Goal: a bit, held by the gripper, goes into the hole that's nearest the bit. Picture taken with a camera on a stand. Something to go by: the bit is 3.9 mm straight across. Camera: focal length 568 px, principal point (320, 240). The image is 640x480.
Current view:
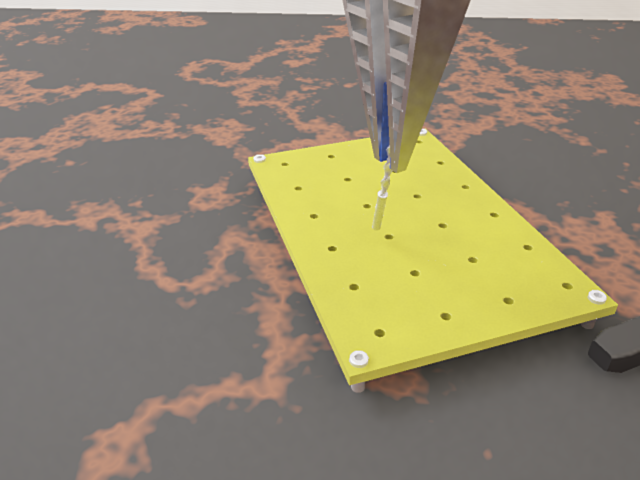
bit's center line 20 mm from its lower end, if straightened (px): (378, 188)
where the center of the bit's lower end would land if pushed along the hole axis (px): (375, 238)
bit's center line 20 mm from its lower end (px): (381, 201)
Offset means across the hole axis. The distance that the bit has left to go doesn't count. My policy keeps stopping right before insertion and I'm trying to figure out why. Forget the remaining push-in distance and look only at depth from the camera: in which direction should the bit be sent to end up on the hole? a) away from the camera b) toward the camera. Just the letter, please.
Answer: a
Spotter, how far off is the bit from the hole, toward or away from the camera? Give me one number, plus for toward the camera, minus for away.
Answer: +2.4 mm
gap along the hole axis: 6.3 mm
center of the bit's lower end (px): (376, 227)
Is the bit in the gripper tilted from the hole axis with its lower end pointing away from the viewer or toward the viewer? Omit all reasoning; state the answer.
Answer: away
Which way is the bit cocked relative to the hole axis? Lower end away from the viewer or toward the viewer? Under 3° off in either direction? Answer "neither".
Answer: away
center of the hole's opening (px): (389, 236)
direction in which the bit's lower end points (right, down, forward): [-0.02, 0.53, 0.85]
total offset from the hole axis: 6.4 mm
